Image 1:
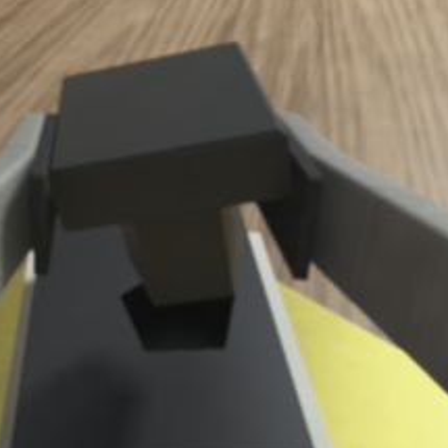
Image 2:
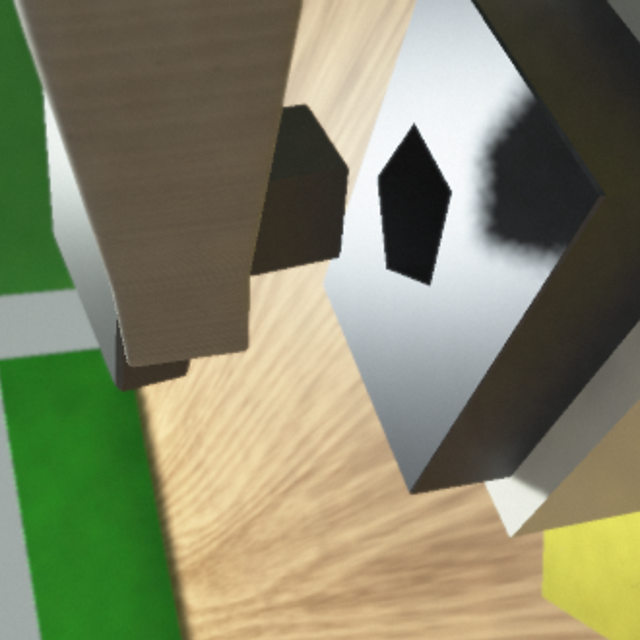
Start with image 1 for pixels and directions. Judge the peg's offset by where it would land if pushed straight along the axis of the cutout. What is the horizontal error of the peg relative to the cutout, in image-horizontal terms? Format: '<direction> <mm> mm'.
right 2.5 mm

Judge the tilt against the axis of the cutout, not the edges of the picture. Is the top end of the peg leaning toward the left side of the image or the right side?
Left side

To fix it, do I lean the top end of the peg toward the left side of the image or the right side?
Right side

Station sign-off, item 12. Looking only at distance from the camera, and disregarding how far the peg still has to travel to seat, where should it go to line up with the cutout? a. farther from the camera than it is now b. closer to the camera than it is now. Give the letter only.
a

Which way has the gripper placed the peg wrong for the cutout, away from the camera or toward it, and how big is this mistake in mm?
Toward the camera, 5.1 mm.
